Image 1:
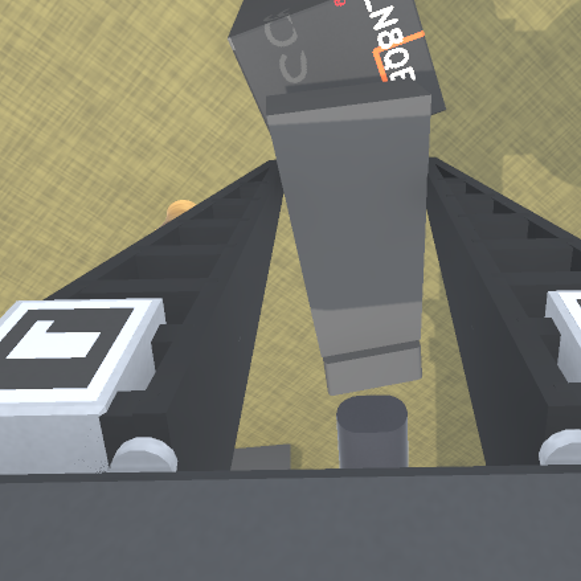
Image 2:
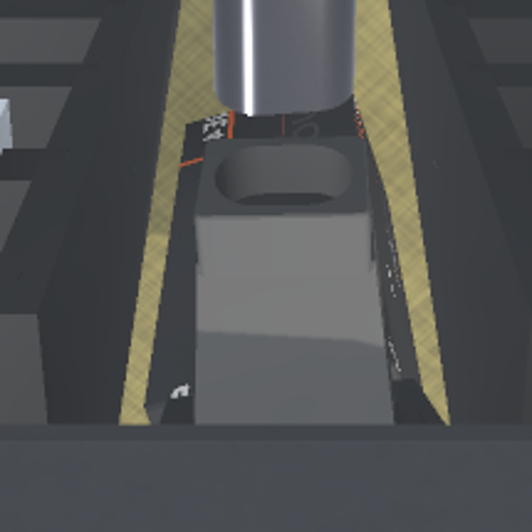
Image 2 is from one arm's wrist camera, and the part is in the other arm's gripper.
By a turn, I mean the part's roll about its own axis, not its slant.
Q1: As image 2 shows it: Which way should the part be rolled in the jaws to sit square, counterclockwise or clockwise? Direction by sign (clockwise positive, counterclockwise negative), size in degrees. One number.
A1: -8.5
